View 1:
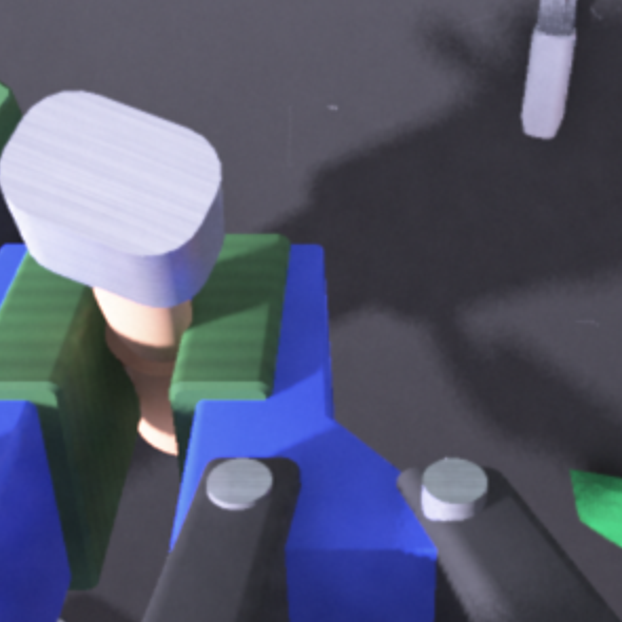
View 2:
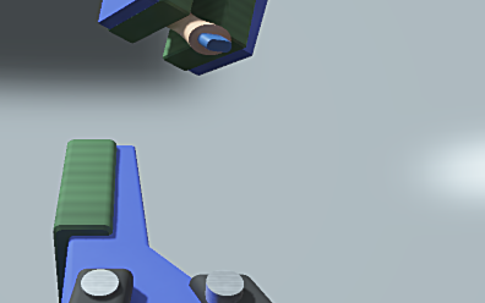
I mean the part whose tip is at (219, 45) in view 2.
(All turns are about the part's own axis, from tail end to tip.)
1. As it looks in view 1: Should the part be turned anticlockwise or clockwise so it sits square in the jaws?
anticlockwise
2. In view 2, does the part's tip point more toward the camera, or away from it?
toward
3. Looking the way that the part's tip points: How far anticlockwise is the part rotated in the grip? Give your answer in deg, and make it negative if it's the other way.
-20
